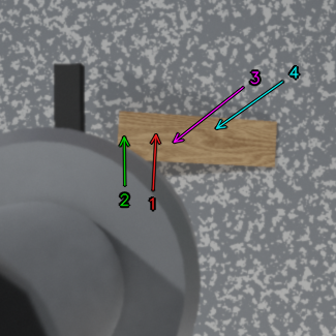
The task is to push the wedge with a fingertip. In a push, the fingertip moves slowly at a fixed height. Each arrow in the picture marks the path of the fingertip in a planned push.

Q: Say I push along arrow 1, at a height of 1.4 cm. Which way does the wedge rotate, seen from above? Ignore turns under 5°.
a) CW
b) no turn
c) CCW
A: a

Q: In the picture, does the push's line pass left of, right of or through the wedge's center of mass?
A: Left of it

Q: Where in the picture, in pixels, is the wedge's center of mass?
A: (178, 139)

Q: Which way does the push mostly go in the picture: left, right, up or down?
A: up

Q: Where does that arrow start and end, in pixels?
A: From (153, 190) to (156, 134)
